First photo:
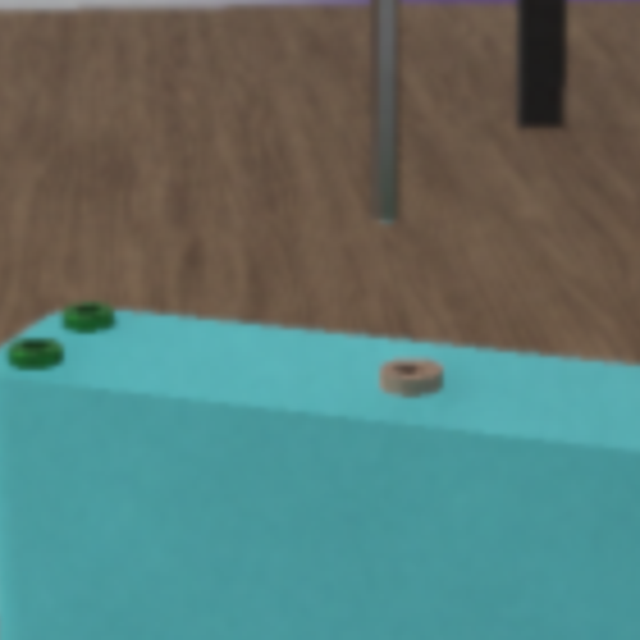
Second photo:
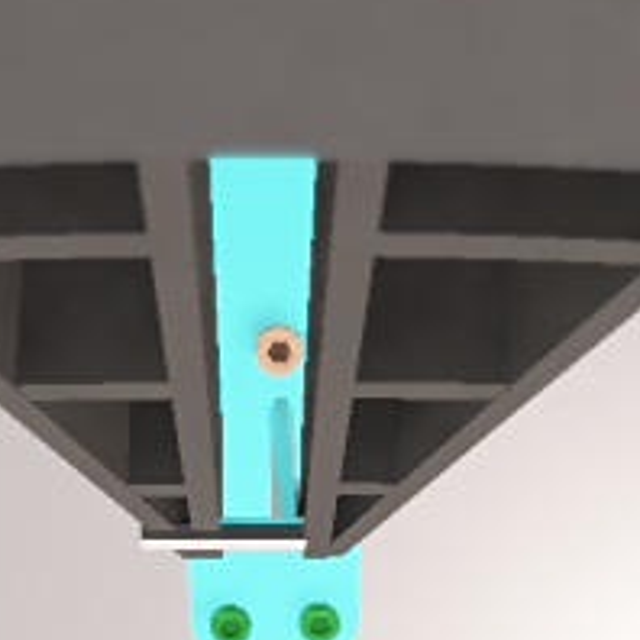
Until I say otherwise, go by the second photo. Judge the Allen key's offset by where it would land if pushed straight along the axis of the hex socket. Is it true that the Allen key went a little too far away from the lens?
Yes

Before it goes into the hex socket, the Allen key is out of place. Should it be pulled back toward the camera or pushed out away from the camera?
Pulled back

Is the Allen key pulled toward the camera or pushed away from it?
pushed
